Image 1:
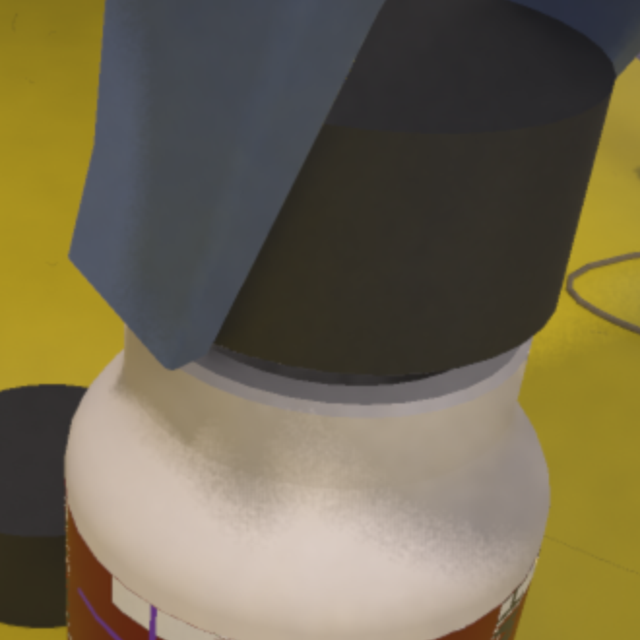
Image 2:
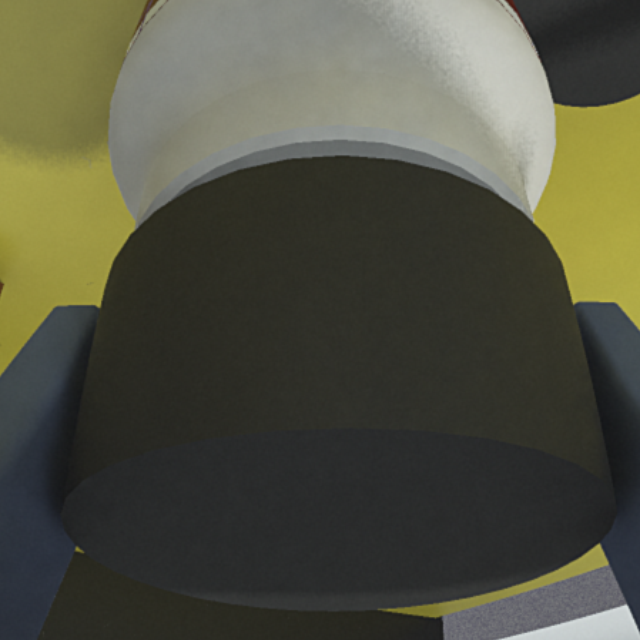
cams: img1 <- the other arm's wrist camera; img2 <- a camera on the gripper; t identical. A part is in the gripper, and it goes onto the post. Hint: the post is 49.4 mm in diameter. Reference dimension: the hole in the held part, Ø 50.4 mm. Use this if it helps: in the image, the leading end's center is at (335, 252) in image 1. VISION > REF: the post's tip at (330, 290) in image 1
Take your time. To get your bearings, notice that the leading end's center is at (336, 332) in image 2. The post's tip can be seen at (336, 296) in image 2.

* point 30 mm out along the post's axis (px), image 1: (362, 46)
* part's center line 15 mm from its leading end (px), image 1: (351, 132)
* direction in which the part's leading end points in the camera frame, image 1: [-0.09, 0.82, 0.56]
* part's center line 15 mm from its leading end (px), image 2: (338, 451)
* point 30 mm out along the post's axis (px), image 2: (340, 542)
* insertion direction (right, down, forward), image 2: [0.00, -0.84, 0.54]
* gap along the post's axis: 0.52 cm
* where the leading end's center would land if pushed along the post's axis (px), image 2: (336, 296)
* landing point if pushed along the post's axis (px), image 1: (330, 290)
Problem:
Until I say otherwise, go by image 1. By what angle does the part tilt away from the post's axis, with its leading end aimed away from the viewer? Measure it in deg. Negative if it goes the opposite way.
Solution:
0
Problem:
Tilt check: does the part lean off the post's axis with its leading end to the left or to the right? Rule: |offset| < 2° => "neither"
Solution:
neither
